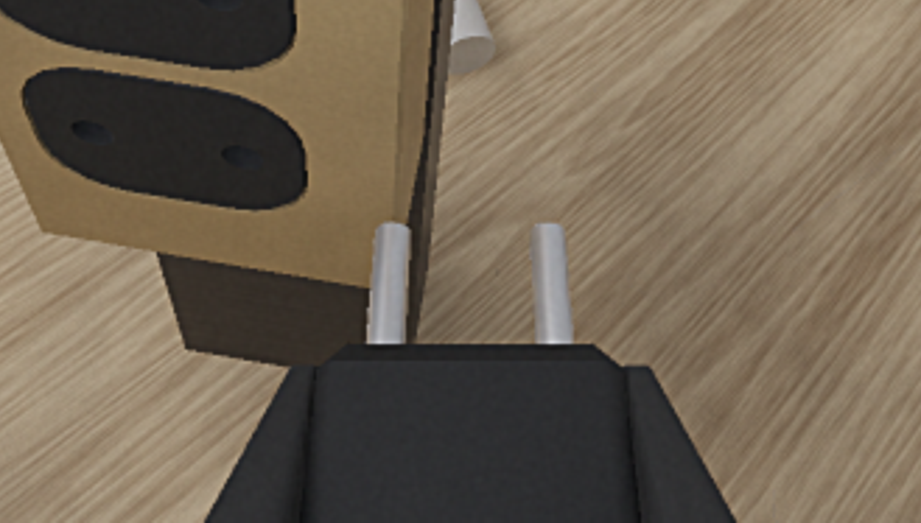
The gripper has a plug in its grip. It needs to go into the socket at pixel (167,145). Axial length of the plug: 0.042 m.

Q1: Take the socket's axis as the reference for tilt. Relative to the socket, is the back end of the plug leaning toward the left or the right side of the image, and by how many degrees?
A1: Toward the right side, 7 degrees

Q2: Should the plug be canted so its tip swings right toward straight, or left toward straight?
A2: Right

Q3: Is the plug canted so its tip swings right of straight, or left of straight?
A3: Left

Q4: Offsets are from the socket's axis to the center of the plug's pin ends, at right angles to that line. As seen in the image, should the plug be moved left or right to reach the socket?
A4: Left

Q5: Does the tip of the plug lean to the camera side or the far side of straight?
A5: It leans to the far side, by 3°.

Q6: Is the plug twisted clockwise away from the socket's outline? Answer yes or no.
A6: No

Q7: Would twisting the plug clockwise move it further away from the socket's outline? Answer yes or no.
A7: No
